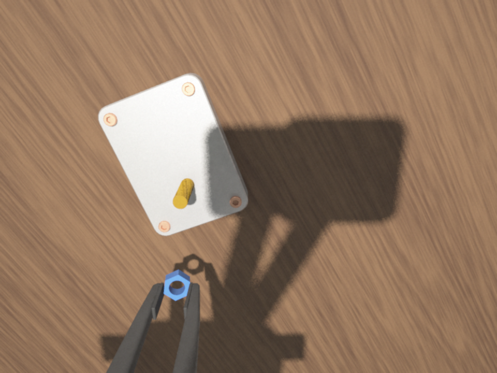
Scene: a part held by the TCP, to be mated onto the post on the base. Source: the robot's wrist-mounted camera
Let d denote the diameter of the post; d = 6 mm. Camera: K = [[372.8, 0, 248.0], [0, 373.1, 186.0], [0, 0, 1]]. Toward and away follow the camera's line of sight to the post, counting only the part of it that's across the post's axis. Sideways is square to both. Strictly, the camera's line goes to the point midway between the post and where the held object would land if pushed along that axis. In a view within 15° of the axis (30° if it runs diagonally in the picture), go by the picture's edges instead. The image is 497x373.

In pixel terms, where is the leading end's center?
x=177, y=281
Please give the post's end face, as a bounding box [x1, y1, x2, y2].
[172, 195, 187, 209]
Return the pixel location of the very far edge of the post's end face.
x=177, y=208
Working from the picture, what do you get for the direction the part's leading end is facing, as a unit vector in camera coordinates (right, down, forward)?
[-0.15, -0.22, 0.96]
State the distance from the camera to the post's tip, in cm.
14.7 cm
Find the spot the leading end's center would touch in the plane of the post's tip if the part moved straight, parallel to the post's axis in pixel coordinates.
x=179, y=274
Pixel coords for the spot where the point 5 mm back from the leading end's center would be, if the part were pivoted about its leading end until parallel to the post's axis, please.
x=175, y=289
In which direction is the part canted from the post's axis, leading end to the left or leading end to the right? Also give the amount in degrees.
Left, 5.3 degrees
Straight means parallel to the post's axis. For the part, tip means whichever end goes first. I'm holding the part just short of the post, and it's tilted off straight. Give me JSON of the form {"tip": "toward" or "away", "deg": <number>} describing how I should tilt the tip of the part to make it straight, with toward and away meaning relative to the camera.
{"tip": "toward", "deg": 10.6}
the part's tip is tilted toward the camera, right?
no
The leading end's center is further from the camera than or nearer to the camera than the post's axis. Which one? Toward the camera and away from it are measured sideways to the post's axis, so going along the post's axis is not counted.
Further
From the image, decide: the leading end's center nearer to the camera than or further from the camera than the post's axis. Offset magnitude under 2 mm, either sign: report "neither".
Further
